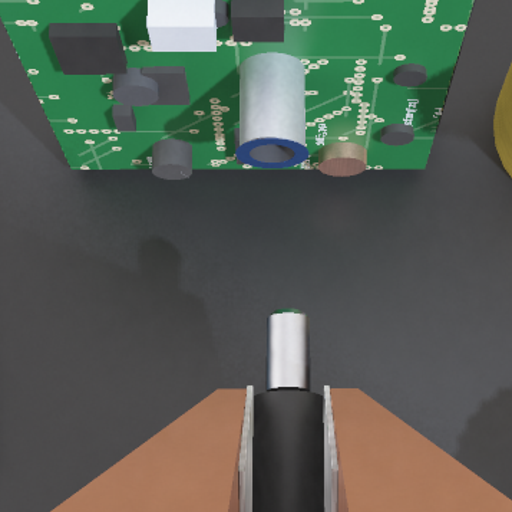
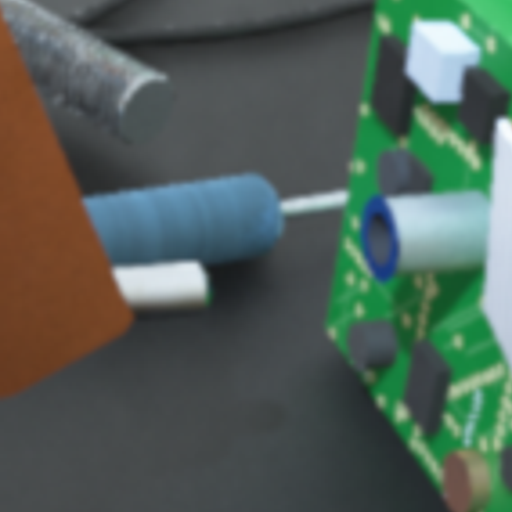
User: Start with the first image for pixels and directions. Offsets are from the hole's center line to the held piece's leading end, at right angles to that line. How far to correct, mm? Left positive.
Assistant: 2.1 mm
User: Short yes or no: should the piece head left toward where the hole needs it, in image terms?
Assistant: Yes
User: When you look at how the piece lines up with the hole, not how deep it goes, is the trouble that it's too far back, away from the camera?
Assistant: Yes
